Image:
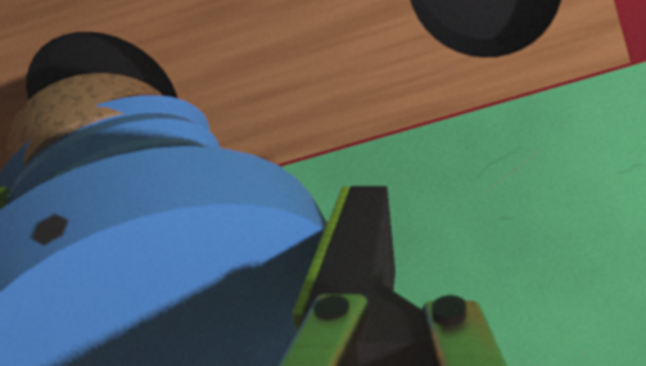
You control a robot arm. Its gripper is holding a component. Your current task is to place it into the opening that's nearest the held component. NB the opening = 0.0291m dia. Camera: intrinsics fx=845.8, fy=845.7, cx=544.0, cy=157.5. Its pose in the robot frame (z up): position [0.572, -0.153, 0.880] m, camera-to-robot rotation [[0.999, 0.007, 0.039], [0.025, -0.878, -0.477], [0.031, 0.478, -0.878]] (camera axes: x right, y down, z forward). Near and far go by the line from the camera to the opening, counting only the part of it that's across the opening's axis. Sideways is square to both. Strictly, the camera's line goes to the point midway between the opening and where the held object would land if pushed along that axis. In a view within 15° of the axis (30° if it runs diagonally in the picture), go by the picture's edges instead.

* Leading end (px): [94, 132]
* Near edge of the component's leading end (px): [135, 79]
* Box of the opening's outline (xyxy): [26, 31, 179, 165]
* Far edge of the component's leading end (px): [54, 184]
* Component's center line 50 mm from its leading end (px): [165, 326]
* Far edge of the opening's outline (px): [60, 145]
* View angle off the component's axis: 39°
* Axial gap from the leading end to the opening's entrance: 7.9 mm
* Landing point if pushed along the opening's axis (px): [111, 114]
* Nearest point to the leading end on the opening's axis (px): [86, 119]
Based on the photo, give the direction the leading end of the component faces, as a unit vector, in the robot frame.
[-0.51, 0.26, -0.82]
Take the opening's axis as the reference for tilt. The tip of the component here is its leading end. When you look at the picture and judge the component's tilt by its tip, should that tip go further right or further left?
The tip should go further right.
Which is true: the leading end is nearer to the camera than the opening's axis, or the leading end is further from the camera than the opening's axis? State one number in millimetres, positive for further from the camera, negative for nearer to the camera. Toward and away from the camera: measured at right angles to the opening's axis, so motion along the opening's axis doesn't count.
1.3
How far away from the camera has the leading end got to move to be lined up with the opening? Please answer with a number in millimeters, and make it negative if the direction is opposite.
-1.3
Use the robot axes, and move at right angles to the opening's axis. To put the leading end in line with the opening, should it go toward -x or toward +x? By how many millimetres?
-x, 0.9 mm
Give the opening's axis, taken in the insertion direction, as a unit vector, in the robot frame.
[0.00, 0.00, -1.00]
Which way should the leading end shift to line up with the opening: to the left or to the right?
Left
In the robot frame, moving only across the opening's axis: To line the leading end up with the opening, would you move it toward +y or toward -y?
+y
